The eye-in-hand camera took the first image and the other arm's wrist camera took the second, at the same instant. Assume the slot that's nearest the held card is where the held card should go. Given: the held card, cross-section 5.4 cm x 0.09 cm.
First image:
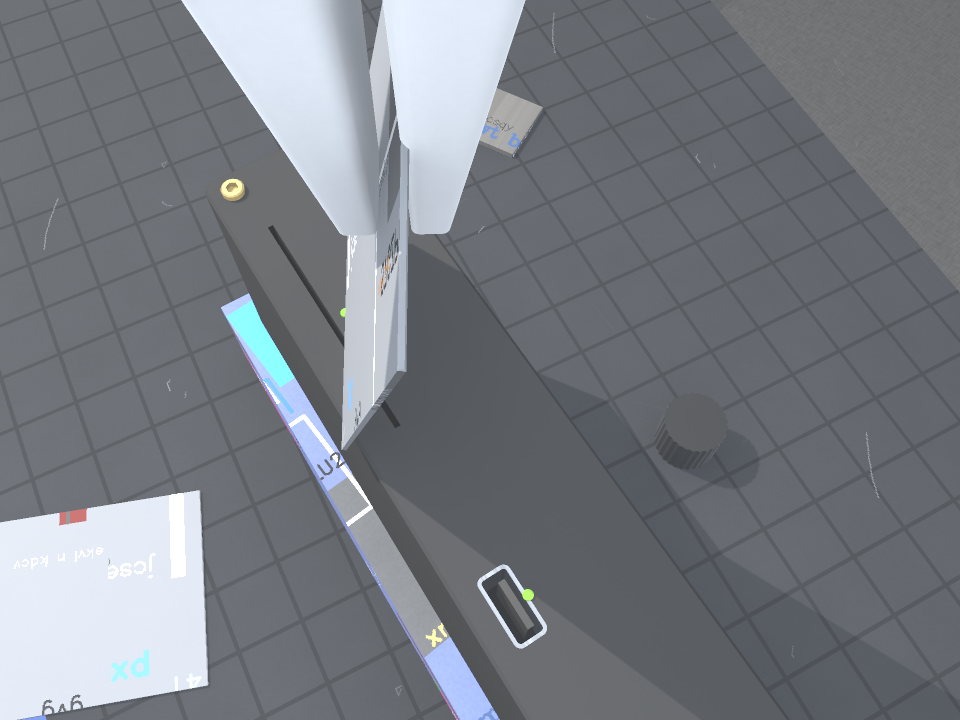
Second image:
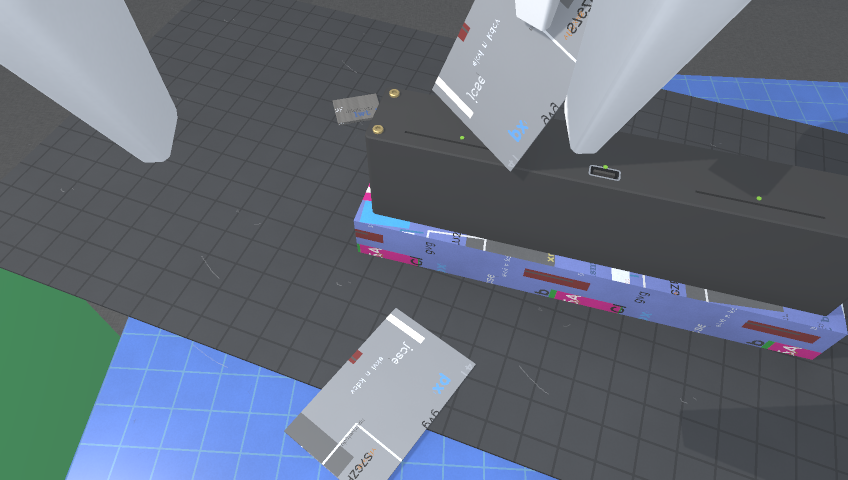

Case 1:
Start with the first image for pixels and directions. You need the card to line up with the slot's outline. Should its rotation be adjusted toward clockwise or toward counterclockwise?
It should be adjusted toward counterclockwise.

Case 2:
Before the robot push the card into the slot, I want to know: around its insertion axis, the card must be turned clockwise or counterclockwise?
Counterclockwise

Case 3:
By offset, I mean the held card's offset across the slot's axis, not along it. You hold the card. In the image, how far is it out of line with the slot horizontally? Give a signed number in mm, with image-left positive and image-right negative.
-3.7 mm

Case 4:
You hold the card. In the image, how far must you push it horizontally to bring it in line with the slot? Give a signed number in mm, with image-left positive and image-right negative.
+3.7 mm

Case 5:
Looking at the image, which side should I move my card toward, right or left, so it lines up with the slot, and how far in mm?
Left, 3.7 mm

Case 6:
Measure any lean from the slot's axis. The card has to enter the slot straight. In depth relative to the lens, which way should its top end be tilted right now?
Away from the lens

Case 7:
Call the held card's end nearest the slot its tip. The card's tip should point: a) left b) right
b

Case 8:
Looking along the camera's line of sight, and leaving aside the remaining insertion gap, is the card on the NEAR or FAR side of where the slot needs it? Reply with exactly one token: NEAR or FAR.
NEAR
